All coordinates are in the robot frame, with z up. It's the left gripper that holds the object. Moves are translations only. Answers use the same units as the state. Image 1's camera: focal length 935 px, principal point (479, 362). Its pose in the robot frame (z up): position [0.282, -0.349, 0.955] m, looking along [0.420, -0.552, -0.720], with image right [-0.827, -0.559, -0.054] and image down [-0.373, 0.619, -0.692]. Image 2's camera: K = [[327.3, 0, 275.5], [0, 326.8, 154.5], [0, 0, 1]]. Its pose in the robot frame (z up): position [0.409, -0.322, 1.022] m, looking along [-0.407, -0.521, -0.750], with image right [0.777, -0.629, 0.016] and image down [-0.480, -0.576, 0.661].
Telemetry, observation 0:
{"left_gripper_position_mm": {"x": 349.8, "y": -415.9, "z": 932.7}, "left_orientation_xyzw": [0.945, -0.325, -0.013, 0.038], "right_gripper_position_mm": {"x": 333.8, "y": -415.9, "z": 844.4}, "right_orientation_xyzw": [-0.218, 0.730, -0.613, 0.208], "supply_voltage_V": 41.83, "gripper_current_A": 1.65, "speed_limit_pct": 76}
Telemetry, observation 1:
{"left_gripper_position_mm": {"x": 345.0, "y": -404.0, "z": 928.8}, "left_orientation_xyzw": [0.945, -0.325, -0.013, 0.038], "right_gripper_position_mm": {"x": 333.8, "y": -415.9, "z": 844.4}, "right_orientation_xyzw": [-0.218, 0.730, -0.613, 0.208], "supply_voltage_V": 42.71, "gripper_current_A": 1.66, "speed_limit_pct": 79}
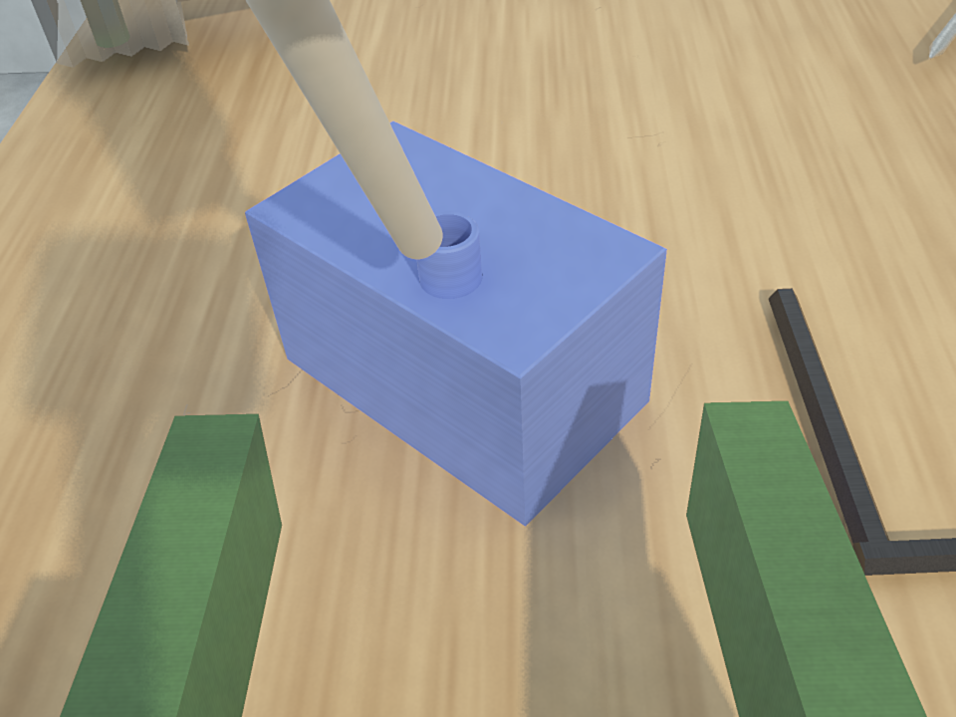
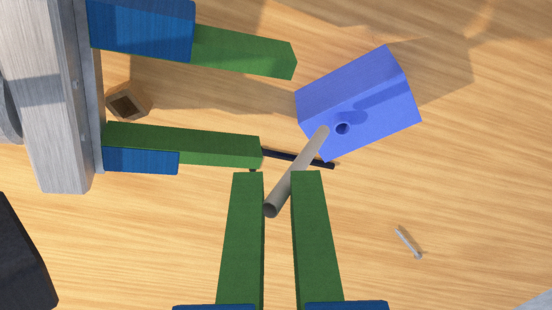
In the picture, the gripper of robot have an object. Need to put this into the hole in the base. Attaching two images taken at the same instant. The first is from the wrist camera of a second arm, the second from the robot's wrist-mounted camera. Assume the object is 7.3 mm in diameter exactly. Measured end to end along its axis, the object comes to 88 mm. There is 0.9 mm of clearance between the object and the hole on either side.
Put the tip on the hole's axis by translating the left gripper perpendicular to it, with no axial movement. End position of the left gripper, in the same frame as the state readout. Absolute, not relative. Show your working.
Now at {"x": 345.0, "y": -404.0, "z": 928.8}
Move by {"x": 6.5, "y": -14.6, "z": 0.0}
x: 345.0 + 6.5 = 351.5
y: -404.0 - 14.6 = -418.6
z: 928.8 + 0.0 = 928.8
So: {"x": 351.5, "y": -418.6, "z": 928.8}
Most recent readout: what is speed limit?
79%
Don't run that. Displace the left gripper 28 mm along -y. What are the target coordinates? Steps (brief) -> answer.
Now at {"x": 345.0, "y": -404.0, "z": 928.8}
Move by {"x": 0.0, "y": -28.0, "z": 0.0}
x: 345.0 + 0.0 = 345.0
y: -404.0 - 28.0 = -432.0
z: 928.8 + 0.0 = 928.8
So: {"x": 345.0, "y": -432.0, "z": 928.8}
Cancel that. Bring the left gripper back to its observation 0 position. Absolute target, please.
{"x": 349.8, "y": -415.9, "z": 932.7}
